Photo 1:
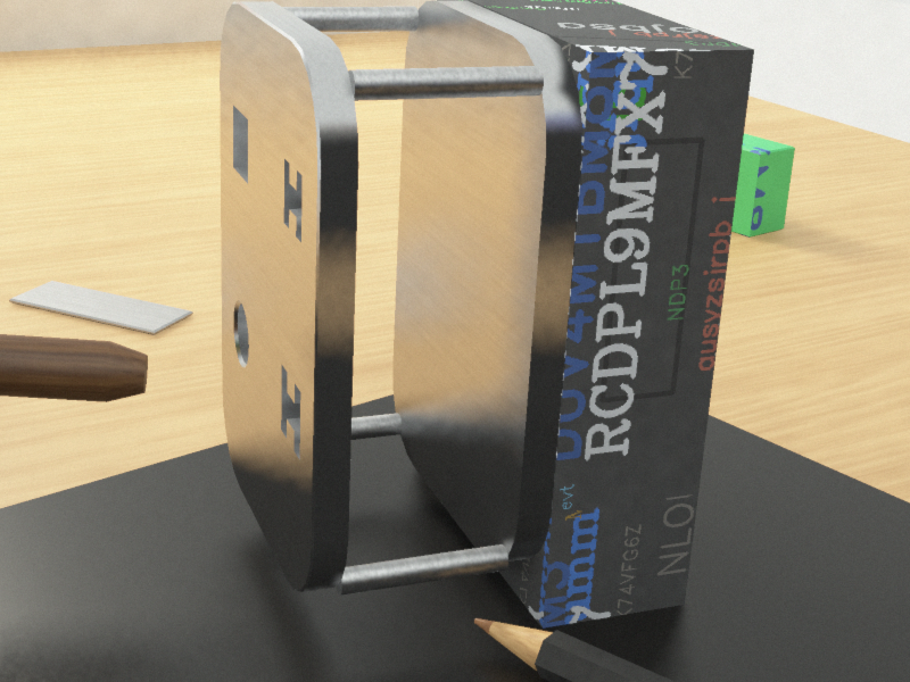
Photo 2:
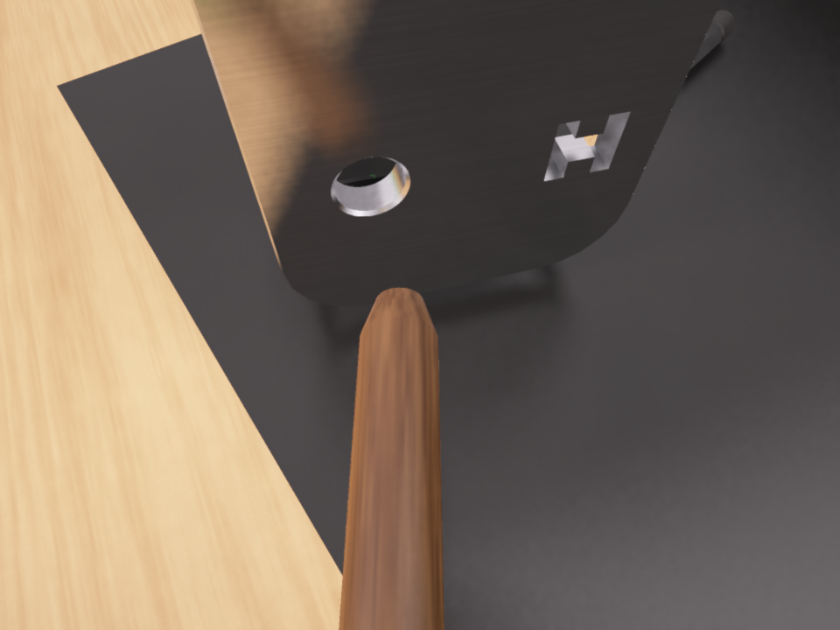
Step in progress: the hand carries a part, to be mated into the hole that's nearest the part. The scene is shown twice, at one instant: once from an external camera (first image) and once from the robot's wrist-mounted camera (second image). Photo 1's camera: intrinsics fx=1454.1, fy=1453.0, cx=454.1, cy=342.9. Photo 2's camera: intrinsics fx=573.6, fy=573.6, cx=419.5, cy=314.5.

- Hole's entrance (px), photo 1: x=241, y=334
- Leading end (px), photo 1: x=145, y=373
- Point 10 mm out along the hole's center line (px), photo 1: x=192, y=338
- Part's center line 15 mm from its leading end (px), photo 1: x=69, y=369
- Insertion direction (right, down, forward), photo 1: [0.93, -0.09, 0.35]
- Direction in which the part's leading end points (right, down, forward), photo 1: [0.99, 0.06, 0.13]
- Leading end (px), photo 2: x=399, y=302
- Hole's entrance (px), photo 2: x=371, y=188
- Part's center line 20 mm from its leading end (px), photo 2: x=397, y=413
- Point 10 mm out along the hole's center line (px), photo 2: x=384, y=231
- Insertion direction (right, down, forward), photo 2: [-0.26, -0.82, 0.51]
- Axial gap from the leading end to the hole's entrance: 20 mm
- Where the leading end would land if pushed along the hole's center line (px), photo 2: x=374, y=215
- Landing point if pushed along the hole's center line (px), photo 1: x=241, y=365
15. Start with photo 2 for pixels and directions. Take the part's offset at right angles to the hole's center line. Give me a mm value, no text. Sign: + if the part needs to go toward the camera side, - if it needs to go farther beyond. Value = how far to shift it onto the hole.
7
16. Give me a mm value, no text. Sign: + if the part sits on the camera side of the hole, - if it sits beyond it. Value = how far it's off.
-7
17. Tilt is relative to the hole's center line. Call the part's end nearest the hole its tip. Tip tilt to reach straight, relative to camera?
6° toward the camera.
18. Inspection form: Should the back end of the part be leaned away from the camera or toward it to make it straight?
The back end should be leaned 6° away from the camera.
